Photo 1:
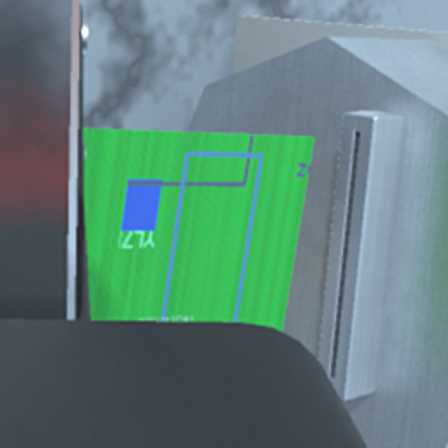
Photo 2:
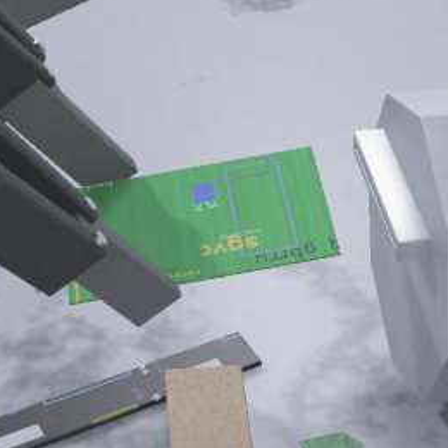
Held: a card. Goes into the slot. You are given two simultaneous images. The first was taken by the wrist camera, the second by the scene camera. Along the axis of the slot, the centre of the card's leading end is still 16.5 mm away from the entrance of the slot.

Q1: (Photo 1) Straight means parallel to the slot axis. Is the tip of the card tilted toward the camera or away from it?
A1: toward
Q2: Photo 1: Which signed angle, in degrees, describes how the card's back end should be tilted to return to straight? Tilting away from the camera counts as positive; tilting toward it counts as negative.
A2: -6.7°
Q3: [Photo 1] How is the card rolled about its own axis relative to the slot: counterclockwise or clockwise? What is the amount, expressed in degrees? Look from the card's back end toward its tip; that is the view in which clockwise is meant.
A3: Clockwise, 3.0°
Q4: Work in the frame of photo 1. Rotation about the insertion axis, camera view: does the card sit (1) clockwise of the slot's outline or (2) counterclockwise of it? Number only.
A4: 1
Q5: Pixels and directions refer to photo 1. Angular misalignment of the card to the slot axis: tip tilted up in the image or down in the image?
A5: Down
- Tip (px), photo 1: [292, 266]
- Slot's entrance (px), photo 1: [343, 257]
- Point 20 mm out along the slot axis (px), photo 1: [280, 267]
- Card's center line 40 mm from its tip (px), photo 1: [126, 273]
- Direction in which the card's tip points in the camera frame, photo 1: [0.88, 0.03, 0.47]
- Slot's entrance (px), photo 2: [374, 194]
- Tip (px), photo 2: [325, 198]
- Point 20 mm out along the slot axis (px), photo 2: [315, 199]
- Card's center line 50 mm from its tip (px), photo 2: [174, 225]
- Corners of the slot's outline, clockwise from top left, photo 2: [356, 146], [394, 241], [394, 245], [355, 149]
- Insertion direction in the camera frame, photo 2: [0.97, -0.11, 0.21]
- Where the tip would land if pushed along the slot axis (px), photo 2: [374, 193]
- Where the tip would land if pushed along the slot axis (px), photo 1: [344, 257]
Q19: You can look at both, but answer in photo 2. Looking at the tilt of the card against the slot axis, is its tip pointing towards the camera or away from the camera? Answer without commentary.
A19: Towards
